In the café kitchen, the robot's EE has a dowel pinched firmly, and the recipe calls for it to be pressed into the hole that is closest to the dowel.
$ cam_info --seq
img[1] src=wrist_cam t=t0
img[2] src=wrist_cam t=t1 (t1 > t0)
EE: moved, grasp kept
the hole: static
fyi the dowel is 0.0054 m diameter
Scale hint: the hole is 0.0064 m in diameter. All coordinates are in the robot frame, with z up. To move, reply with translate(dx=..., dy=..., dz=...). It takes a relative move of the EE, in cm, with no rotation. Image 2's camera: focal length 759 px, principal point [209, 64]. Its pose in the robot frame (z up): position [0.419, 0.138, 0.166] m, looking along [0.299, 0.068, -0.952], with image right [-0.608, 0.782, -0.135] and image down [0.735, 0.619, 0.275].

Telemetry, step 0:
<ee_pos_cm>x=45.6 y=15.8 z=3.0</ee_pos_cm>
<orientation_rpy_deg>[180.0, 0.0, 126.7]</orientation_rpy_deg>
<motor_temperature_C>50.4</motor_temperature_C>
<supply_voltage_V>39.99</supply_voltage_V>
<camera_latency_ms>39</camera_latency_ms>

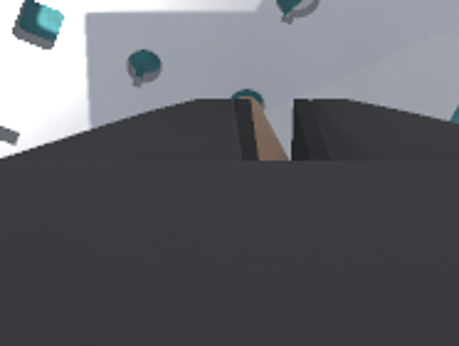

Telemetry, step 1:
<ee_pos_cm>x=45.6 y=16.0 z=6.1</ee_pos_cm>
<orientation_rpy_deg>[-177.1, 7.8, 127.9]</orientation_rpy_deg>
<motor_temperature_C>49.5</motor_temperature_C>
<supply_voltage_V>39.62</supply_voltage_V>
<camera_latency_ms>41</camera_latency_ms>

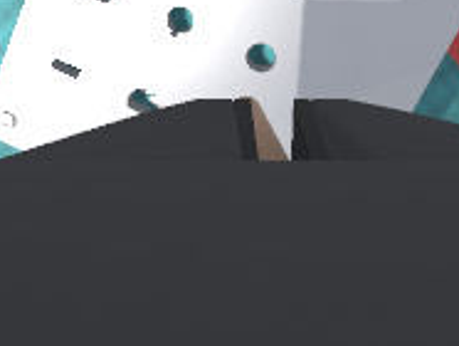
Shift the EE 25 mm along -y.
translate(dx=0.0, dy=-2.5, dz=0.0)
